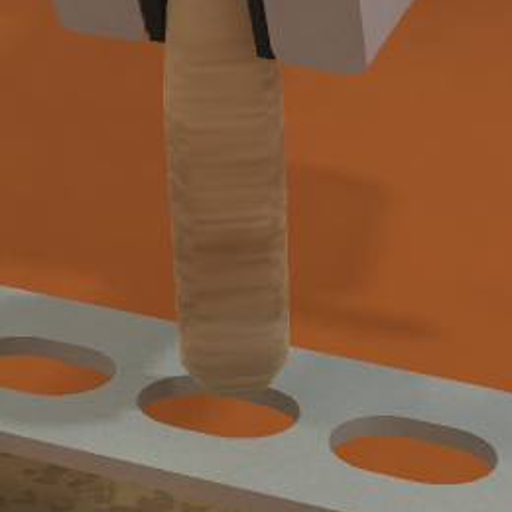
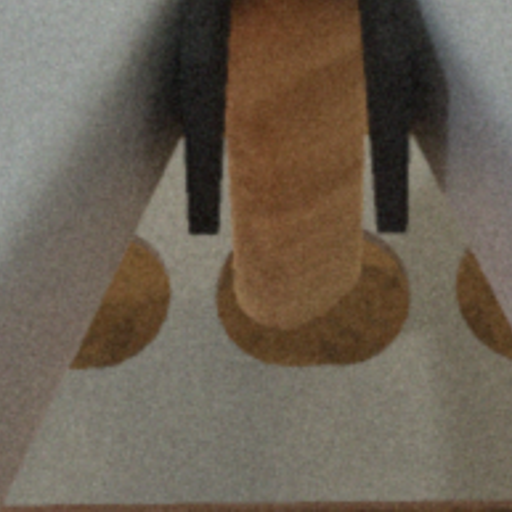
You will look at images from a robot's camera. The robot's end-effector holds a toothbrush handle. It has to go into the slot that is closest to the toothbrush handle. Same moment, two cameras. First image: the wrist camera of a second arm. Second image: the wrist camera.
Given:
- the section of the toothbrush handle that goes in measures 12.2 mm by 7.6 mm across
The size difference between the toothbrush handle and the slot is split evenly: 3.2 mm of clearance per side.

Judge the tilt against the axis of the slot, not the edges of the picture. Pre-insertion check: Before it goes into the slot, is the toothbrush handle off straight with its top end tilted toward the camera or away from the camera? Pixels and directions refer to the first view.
Its top end is tilted 9° toward the camera.
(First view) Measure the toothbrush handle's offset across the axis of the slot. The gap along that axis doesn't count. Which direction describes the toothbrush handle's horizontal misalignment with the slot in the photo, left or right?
Right
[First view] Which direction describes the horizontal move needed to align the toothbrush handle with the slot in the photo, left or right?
Left
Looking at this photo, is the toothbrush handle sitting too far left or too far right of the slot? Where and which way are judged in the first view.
It's sitting too far right.
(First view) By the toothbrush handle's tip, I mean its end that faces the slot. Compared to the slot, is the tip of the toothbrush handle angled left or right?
Right.
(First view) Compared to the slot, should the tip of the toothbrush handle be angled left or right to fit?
Left.
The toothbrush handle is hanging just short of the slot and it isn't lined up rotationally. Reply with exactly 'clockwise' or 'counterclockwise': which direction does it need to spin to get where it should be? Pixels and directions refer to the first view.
clockwise
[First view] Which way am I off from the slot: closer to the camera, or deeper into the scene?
Deeper into the scene.
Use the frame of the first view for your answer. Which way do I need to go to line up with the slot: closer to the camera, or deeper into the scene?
Closer to the camera.
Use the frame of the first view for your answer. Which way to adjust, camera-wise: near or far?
Near.
